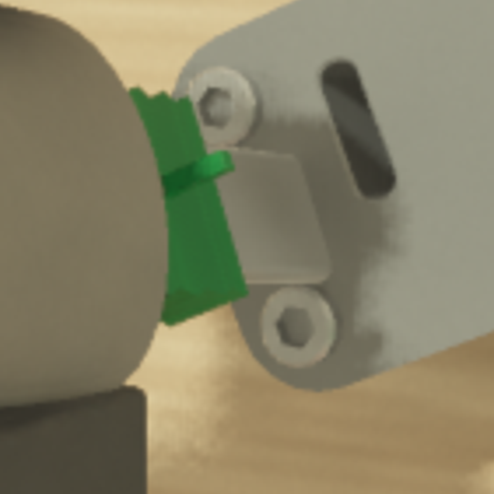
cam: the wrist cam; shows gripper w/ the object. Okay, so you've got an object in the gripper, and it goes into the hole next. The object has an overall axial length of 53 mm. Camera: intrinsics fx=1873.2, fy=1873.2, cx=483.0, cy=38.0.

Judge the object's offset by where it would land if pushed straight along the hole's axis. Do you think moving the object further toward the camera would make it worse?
No

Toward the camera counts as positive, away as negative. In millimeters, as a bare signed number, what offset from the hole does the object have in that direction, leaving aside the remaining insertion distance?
-4
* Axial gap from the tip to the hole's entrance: 2 mm
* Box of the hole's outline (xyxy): [318, 62, 393, 198]
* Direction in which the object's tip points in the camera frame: [0.39, 0.12, 0.91]
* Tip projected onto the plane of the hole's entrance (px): (317, 216)

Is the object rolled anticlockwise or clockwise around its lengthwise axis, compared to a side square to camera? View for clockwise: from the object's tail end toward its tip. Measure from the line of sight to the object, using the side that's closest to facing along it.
Anticlockwise
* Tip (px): (303, 219)

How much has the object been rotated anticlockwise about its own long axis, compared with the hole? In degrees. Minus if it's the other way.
0

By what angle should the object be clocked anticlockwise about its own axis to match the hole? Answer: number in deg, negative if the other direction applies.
0

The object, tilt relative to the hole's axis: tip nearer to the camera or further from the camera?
Nearer

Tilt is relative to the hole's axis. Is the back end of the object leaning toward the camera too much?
No
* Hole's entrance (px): (355, 130)
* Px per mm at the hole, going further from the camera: 12.1

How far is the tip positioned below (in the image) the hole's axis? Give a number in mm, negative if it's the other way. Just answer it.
6

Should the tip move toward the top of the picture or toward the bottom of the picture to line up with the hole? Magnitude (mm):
6 mm up

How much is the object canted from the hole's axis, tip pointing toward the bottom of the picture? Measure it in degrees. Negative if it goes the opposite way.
7

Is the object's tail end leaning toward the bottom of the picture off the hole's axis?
No
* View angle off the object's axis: 28°
